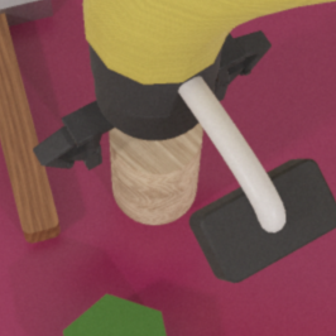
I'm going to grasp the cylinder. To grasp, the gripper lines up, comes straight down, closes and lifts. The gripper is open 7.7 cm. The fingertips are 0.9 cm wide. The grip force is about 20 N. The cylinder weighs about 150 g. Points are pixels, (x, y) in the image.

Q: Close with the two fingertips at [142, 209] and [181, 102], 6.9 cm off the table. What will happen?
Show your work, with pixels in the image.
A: Way in: clear.
The fingers overlap it by 2.6 cm from their tips.
Width at the pads: 5.7 cm
Once gripped, the pads press on it head-on.
Weight: about 150 g
Center of mass: [155, 159], 0.6 cm horizontally from the middle of where it's gripped
The pads can hold that.
Answer: It's held firmly, and lifts cleanly.
